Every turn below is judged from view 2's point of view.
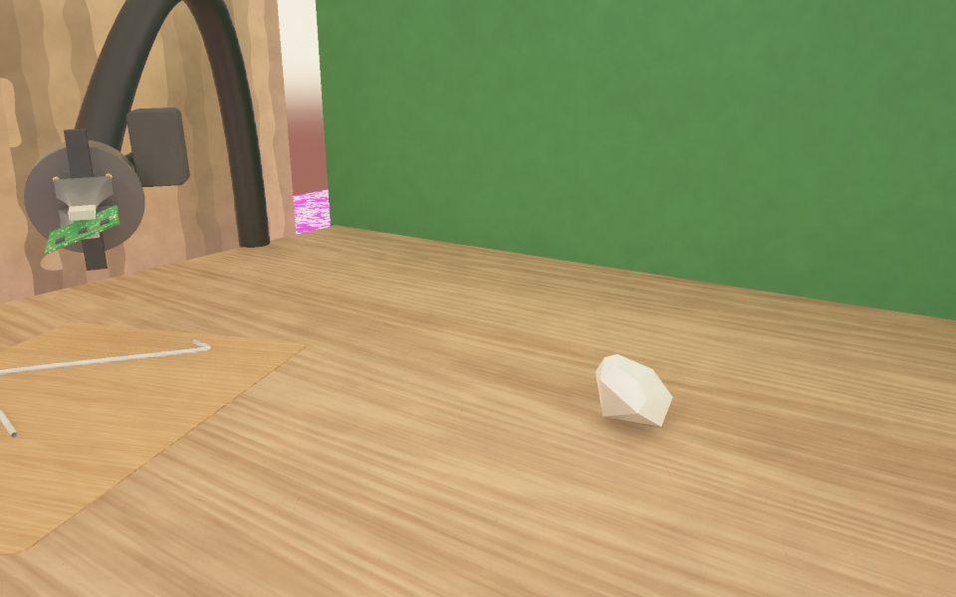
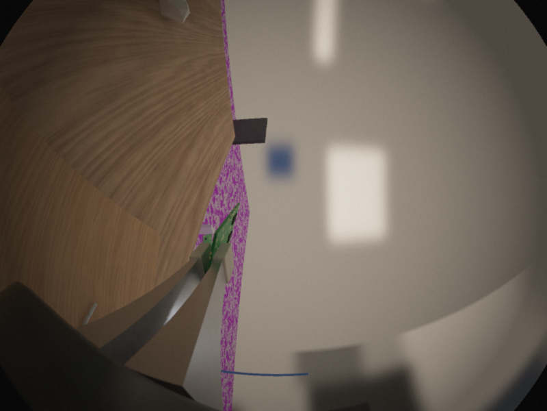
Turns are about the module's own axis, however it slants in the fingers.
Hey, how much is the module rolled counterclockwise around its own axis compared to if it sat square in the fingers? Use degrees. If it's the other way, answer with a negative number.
-19.0
